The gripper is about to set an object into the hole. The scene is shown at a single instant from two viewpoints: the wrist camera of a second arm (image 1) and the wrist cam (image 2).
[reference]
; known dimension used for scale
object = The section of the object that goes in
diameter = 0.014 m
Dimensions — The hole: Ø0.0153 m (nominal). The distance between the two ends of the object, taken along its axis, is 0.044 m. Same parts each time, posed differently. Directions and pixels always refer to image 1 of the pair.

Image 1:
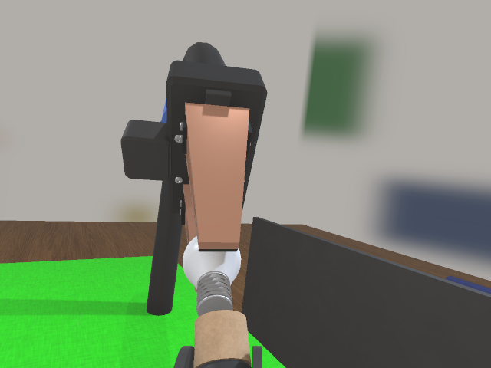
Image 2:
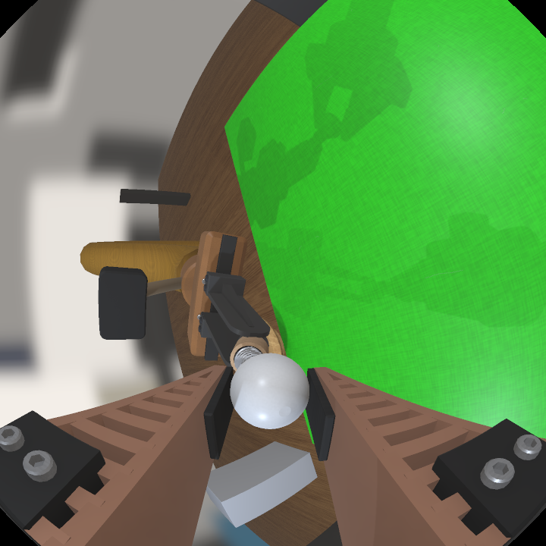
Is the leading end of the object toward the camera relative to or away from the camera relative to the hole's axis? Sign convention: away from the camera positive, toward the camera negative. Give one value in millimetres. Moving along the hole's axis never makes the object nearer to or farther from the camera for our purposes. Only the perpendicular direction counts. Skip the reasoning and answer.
-0.2
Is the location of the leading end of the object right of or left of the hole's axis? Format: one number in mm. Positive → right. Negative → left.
-1.9
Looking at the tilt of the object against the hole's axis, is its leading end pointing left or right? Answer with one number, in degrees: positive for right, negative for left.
+1
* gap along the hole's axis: 4.2 mm

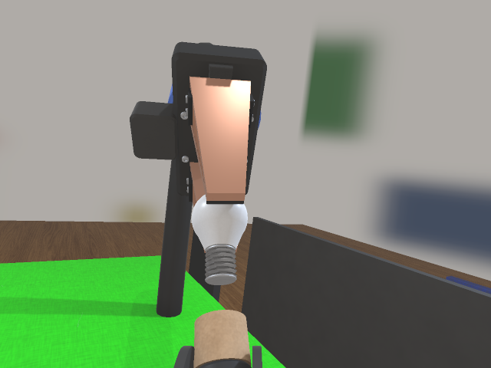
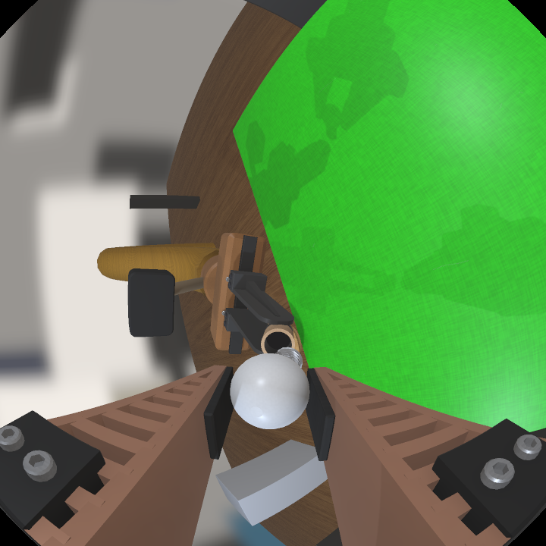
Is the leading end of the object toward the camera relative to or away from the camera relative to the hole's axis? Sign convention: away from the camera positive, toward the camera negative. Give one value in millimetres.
+5.6
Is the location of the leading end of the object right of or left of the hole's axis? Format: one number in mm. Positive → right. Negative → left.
+0.9
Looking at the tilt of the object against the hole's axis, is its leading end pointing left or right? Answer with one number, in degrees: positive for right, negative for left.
-2
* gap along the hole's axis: 19.5 mm

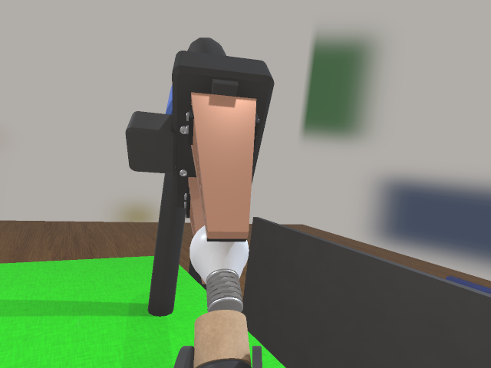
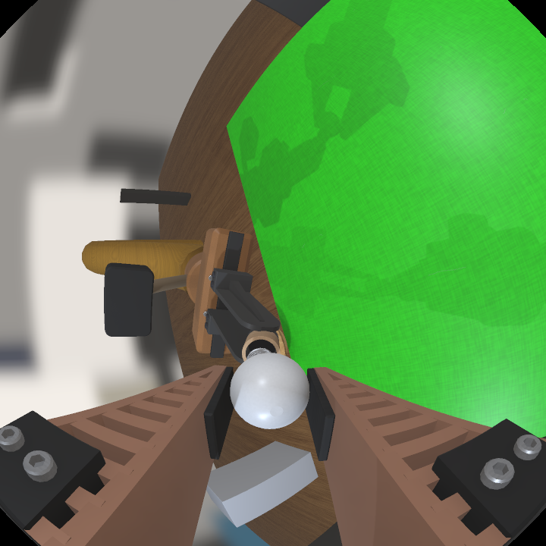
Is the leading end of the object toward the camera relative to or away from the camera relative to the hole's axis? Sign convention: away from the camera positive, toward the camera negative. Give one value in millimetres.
+0.2
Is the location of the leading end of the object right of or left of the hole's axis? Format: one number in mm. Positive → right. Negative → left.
+2.1
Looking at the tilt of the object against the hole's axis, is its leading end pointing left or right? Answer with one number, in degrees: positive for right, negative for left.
+2
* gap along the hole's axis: 4.0 mm

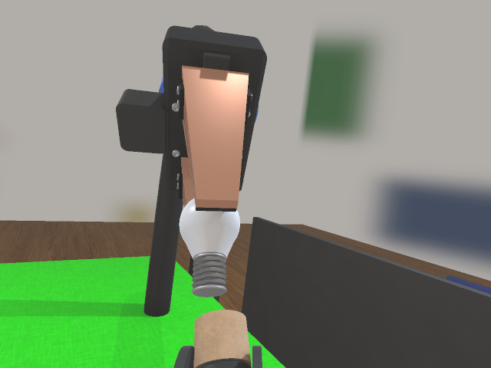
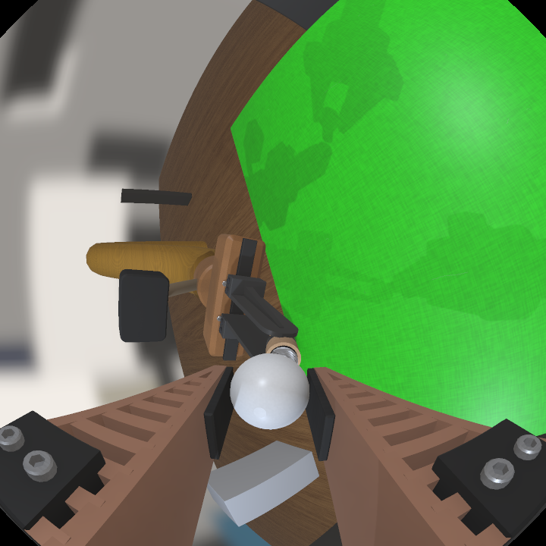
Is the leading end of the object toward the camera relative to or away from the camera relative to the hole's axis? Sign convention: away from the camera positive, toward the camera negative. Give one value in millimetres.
-0.7
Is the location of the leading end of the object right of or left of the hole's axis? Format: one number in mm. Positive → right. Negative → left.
-3.9
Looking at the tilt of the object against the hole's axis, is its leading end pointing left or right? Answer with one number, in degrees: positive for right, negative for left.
-2
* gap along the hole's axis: 11.2 mm
